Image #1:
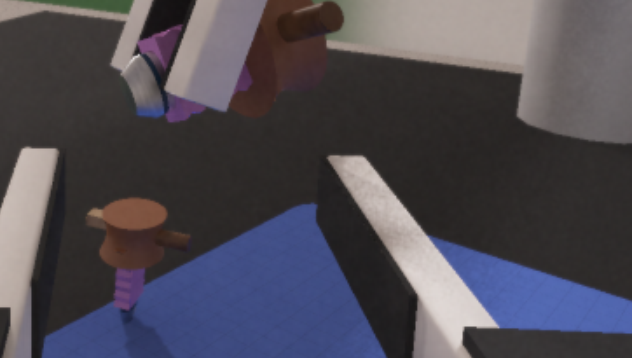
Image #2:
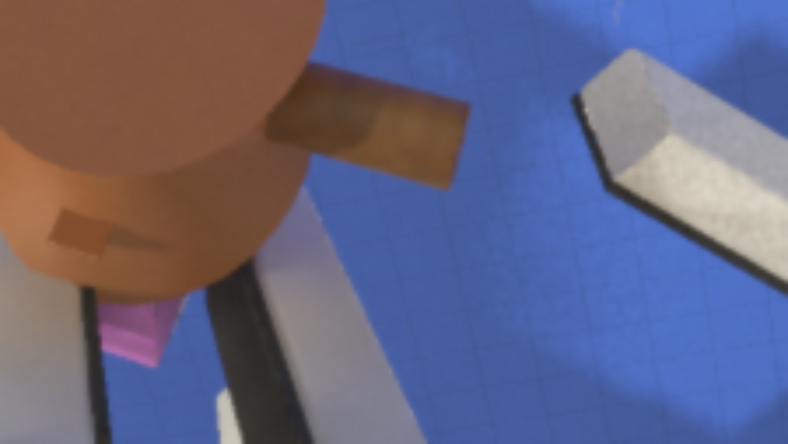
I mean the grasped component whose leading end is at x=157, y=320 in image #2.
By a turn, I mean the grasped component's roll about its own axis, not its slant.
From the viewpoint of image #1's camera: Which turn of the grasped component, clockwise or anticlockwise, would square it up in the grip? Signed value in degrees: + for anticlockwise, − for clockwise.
-22.1
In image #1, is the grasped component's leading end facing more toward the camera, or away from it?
Toward
